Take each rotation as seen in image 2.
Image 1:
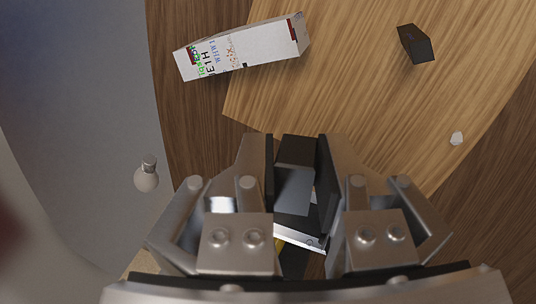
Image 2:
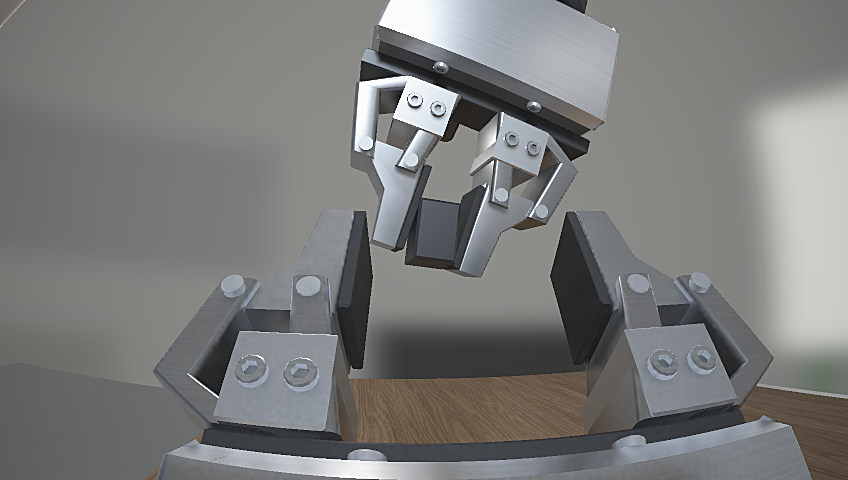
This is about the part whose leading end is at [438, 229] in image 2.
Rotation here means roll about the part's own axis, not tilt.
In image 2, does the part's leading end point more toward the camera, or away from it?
Toward
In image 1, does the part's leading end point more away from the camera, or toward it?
Away
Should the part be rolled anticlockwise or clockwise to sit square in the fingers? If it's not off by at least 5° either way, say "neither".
Clockwise
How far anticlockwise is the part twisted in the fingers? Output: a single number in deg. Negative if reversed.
11.7
